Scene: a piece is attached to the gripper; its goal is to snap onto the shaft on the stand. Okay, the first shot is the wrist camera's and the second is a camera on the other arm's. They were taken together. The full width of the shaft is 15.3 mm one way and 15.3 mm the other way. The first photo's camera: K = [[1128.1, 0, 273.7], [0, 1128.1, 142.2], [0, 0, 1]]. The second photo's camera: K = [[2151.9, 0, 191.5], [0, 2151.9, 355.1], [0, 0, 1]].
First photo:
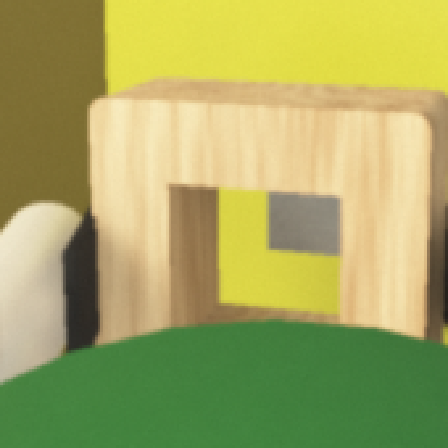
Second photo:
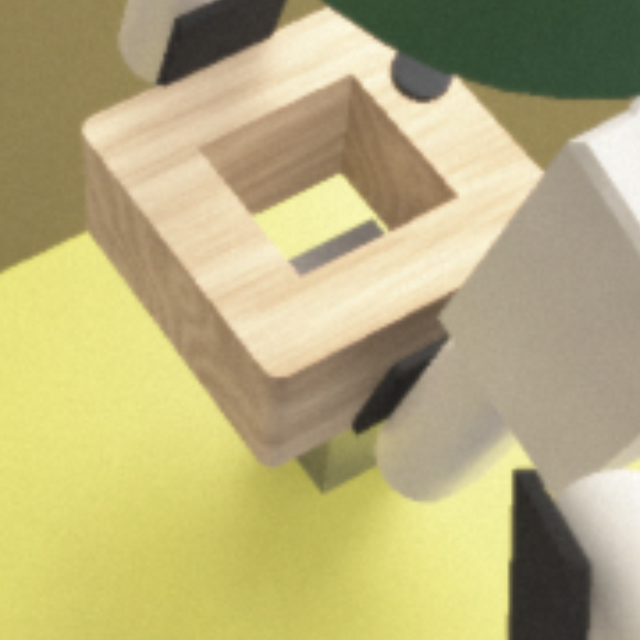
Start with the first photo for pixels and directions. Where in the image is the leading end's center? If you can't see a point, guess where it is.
x=293, y=234
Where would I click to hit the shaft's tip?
x=319, y=203
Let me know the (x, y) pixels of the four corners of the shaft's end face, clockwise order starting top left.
x=267, y=147, x=372, y=153, x=370, y=258, x=267, y=250
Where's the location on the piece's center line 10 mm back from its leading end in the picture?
x=274, y=254
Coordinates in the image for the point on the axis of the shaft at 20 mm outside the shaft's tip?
x=281, y=241
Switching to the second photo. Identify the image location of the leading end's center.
x=316, y=269
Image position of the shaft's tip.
x=357, y=282
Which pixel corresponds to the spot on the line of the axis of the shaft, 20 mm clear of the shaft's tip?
x=370, y=185
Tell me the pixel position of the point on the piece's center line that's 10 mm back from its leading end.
x=322, y=221
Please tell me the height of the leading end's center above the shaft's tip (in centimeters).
0.23 cm
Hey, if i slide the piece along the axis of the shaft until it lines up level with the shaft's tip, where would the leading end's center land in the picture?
x=315, y=280
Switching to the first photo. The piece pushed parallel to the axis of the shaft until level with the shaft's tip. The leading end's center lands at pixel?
x=298, y=230
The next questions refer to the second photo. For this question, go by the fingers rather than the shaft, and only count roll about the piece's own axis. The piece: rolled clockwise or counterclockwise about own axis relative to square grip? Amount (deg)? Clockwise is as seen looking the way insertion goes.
0 degrees
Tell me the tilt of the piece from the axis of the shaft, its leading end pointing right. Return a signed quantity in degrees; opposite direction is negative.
0
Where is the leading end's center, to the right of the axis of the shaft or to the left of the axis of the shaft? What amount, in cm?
left, 0.53 cm
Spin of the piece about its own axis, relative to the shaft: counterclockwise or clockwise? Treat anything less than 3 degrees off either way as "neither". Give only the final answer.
neither
